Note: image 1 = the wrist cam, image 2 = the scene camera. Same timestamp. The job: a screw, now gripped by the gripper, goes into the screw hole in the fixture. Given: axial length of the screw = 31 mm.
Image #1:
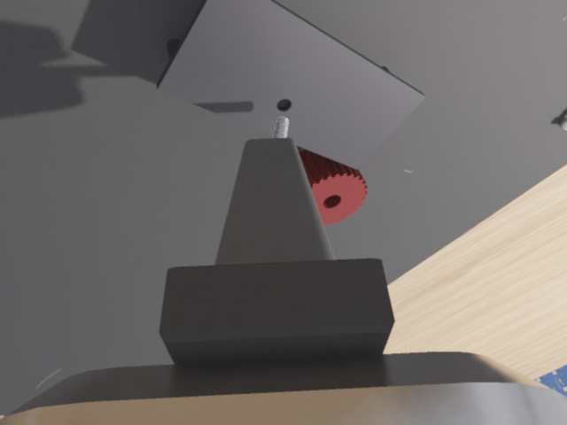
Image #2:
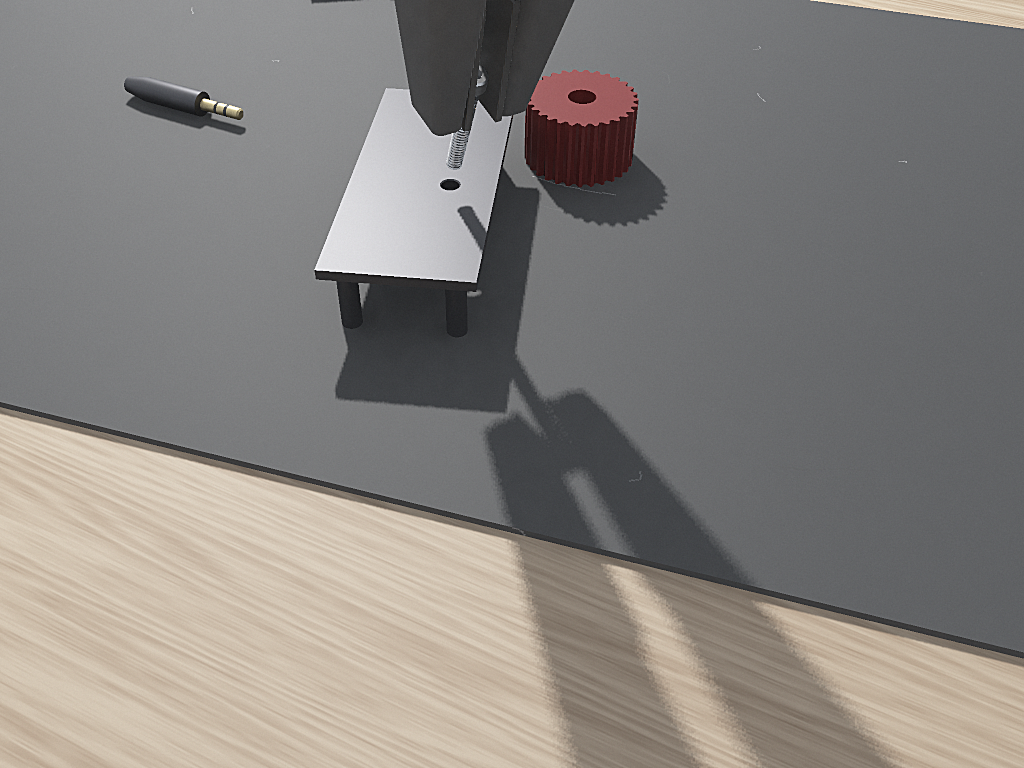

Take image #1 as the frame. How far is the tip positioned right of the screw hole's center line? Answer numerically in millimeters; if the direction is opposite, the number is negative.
-2.4
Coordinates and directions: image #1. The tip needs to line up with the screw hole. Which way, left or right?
right
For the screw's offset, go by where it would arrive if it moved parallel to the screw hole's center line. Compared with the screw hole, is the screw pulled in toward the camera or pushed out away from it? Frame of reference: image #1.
Pulled in
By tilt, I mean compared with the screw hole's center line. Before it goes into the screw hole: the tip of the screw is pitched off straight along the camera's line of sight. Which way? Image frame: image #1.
Away from the lens
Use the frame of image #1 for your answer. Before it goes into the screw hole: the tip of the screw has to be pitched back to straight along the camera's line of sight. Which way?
Toward the lens
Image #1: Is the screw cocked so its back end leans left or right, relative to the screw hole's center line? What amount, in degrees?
20.4° left
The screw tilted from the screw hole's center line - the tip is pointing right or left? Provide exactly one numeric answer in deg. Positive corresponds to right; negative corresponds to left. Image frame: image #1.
20.4
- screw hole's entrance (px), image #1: (283, 105)
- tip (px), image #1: (282, 121)
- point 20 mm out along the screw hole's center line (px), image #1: (303, 147)
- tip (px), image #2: (453, 163)
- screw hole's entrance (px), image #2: (450, 184)
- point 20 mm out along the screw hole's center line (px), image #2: (447, 111)
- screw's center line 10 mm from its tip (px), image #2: (460, 137)
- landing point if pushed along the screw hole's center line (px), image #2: (454, 190)
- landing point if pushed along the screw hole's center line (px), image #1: (275, 106)
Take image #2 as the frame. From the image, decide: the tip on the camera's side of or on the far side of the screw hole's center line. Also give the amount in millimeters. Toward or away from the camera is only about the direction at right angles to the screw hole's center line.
2.4 mm to the camera's side
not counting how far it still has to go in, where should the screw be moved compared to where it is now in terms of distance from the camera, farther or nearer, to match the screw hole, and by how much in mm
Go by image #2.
farther, 2.4 mm
